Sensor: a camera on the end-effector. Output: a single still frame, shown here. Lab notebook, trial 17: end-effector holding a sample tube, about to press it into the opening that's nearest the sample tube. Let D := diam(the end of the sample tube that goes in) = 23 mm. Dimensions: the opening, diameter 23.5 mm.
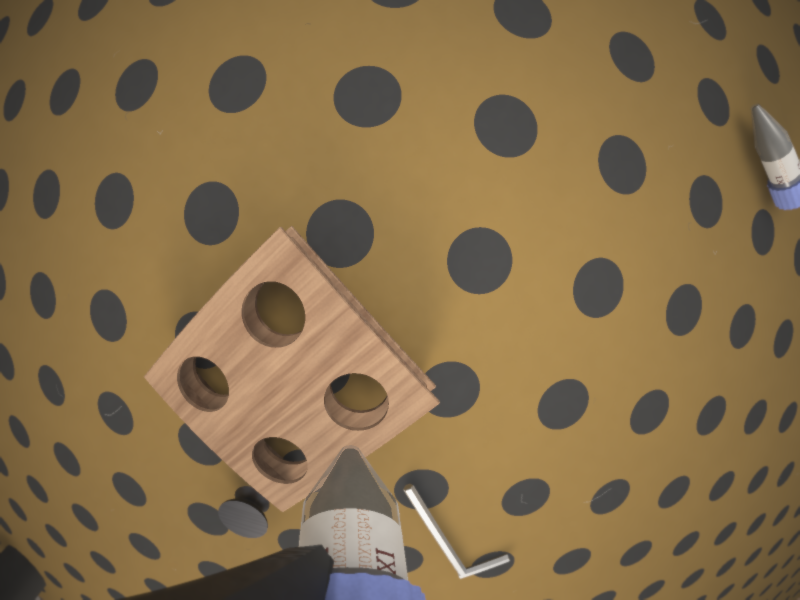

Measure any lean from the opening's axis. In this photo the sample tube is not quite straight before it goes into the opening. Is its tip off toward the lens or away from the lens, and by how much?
Toward the lens, 10°
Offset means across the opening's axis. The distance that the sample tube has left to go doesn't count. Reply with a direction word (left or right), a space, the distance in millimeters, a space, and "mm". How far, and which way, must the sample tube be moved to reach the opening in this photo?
left 1.2 mm
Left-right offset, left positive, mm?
-1.2 mm
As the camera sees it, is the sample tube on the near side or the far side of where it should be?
the near side
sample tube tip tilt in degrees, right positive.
-7
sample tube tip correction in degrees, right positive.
7
